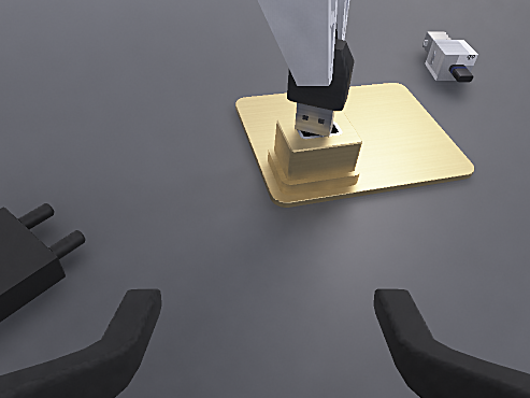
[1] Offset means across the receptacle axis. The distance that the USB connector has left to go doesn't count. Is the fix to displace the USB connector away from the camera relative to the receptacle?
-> Yes
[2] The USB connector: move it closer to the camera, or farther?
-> Farther
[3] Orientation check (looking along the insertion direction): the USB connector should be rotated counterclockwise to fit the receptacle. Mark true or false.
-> True
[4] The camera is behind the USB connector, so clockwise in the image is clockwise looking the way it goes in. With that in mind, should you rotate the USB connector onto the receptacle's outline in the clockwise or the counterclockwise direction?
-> Rotate it in the counterclockwise direction.
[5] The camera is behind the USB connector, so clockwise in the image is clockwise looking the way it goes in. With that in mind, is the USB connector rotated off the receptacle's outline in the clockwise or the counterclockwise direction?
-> It's rotated off in the clockwise direction.
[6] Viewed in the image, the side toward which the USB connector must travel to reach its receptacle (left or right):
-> Right
